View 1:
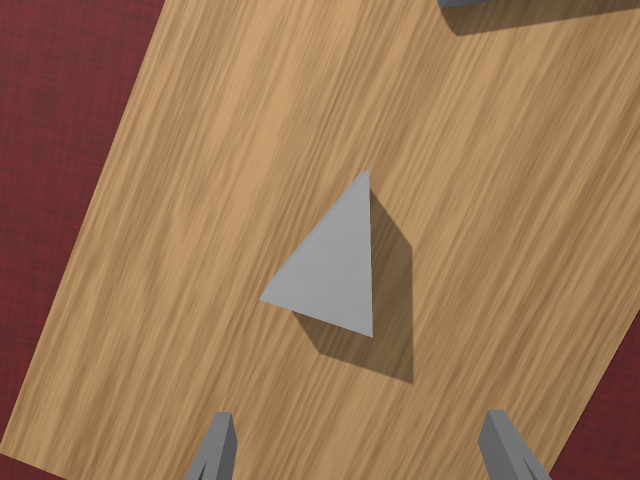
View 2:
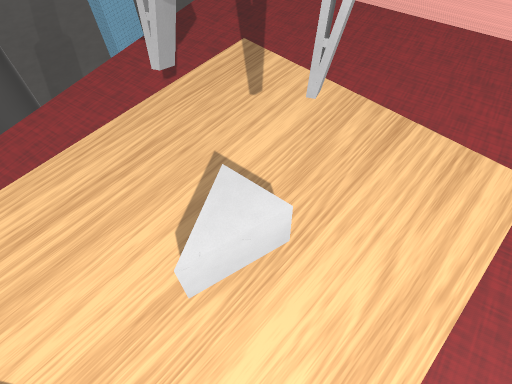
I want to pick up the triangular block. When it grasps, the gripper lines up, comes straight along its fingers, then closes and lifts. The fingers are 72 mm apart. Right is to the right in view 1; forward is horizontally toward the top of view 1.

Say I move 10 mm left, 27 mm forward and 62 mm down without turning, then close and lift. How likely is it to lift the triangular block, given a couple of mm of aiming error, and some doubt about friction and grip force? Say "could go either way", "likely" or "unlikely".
could go either way
